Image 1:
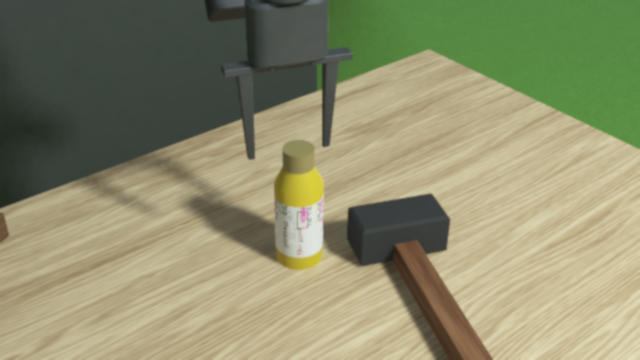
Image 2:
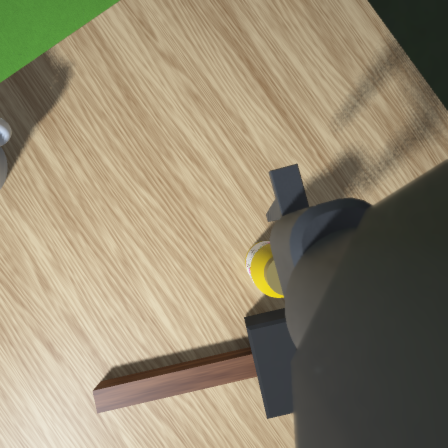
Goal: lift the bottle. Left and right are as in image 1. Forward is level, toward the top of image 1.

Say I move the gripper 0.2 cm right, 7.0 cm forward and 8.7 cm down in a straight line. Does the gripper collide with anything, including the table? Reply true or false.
false
